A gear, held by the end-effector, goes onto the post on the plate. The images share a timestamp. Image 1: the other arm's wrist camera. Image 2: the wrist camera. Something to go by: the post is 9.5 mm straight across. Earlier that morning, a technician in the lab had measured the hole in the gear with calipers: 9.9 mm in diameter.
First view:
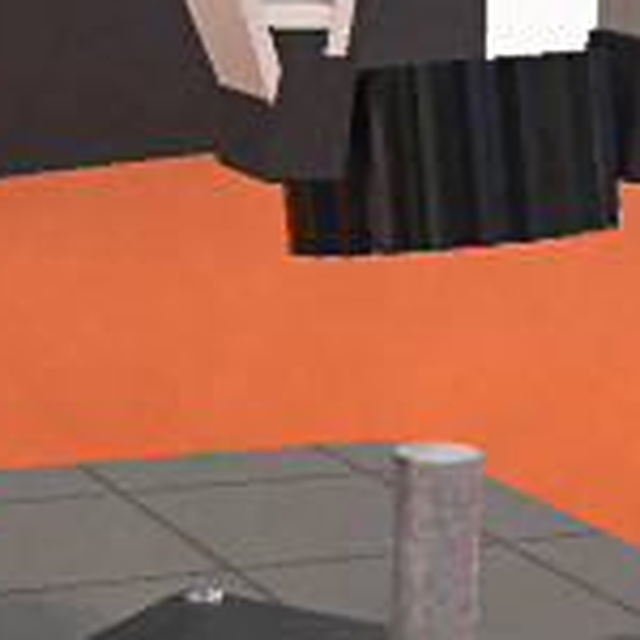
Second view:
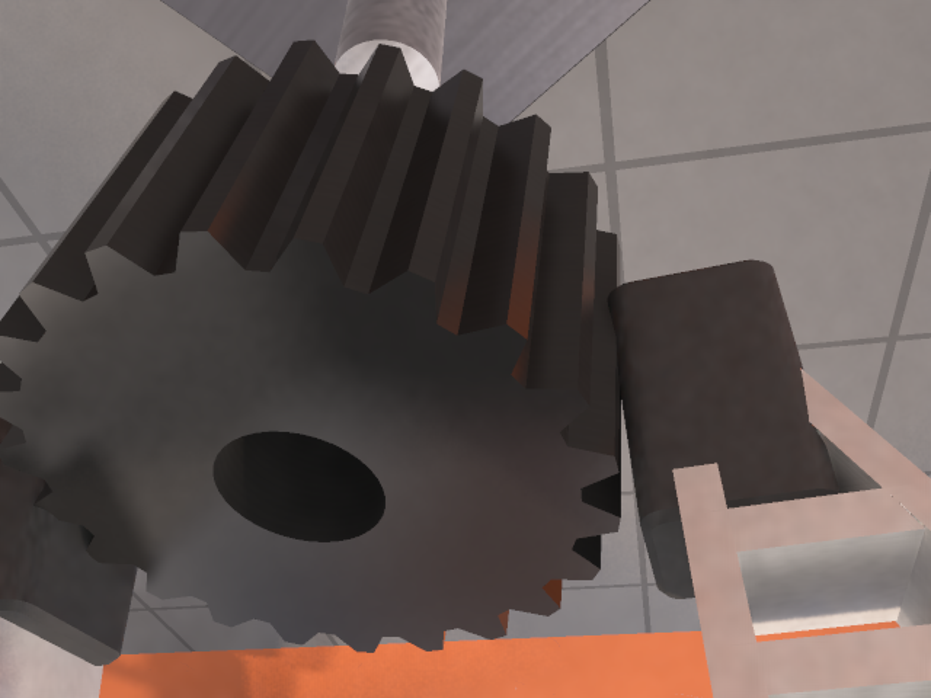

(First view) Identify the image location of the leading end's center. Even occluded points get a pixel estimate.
(454, 238)
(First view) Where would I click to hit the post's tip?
(438, 451)
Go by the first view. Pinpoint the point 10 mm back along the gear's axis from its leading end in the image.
(446, 146)
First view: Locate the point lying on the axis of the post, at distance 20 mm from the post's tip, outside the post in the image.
(446, 271)
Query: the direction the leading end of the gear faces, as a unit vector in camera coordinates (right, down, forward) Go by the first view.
[0.10, 0.99, 0.08]
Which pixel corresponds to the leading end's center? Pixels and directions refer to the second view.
(367, 279)
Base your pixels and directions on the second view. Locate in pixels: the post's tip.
(385, 88)
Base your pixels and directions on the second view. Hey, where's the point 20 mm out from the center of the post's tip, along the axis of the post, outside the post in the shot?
(362, 246)
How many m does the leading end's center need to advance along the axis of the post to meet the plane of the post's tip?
0.024 m
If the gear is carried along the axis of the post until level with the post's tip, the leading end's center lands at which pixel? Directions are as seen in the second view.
(393, 86)
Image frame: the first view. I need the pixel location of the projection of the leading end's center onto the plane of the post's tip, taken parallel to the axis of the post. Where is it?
(444, 451)
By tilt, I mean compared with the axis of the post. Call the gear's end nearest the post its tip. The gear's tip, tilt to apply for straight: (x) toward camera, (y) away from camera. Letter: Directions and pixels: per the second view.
x
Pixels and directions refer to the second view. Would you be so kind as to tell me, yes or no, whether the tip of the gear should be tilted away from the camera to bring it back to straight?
No
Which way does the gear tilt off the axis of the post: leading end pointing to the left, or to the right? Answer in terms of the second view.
right
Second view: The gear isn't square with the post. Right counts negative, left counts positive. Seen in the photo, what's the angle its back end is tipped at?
7°
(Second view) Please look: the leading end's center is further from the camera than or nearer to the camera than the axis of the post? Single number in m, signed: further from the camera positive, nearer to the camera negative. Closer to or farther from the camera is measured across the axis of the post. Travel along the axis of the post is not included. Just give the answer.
0.000
